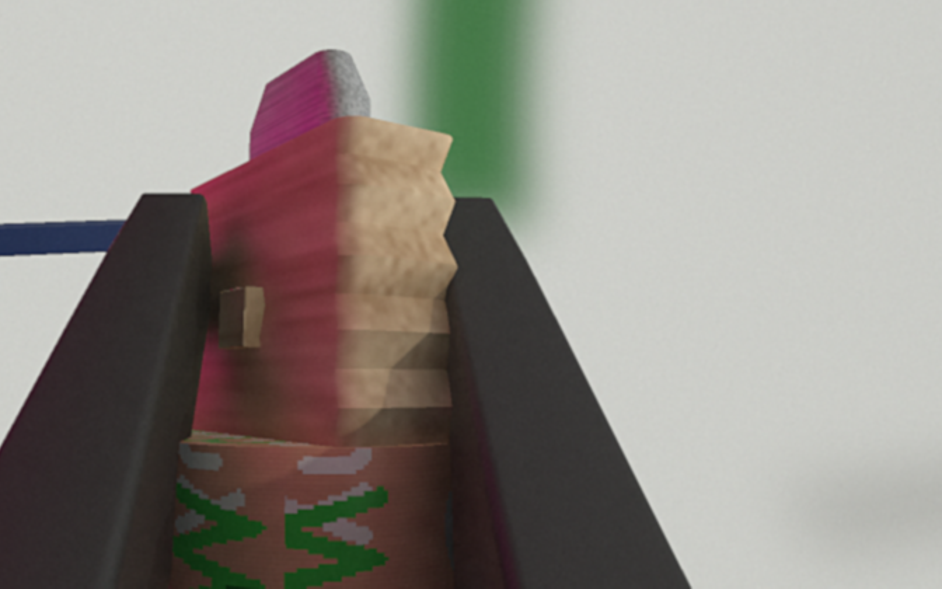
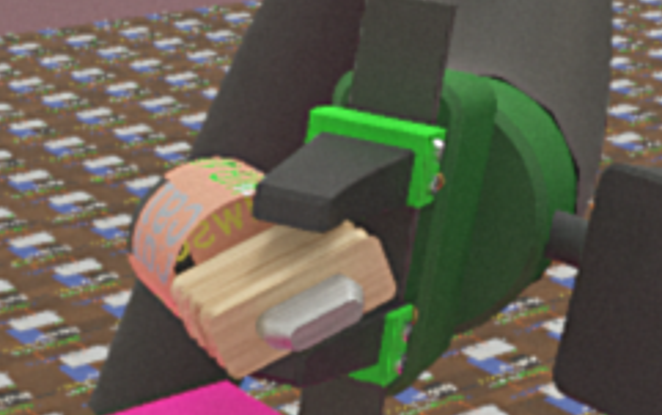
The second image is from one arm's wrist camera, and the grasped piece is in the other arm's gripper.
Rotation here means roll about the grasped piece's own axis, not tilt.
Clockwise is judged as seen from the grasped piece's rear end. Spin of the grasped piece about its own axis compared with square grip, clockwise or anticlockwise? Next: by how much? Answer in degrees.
clockwise, 32 deg
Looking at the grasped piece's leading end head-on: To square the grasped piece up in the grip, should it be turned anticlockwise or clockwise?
clockwise
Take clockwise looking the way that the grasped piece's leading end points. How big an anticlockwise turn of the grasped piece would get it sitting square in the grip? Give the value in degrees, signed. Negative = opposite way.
32
